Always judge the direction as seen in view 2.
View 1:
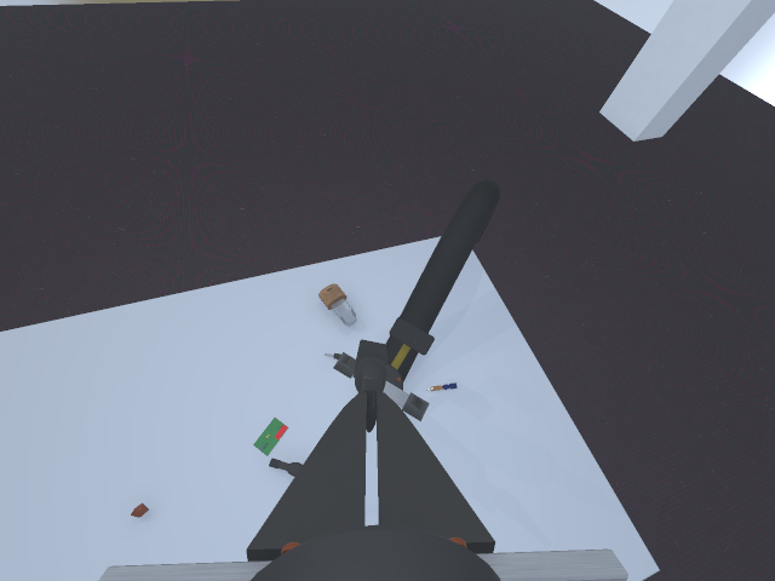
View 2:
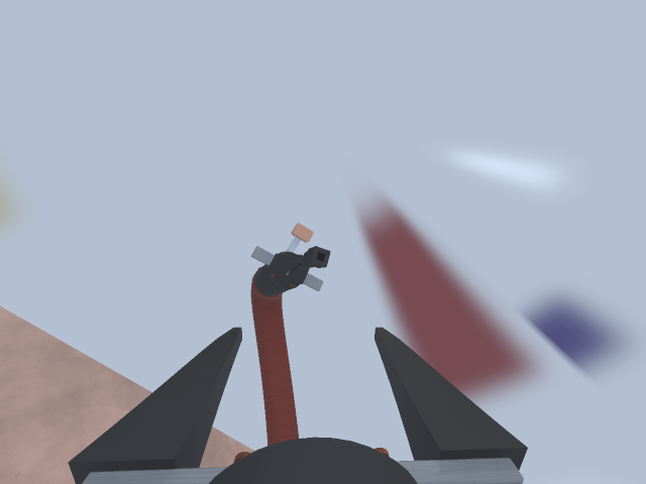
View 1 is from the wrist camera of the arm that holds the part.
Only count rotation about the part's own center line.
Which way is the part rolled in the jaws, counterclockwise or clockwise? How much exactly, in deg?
11° counterclockwise

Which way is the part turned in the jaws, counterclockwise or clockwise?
counterclockwise
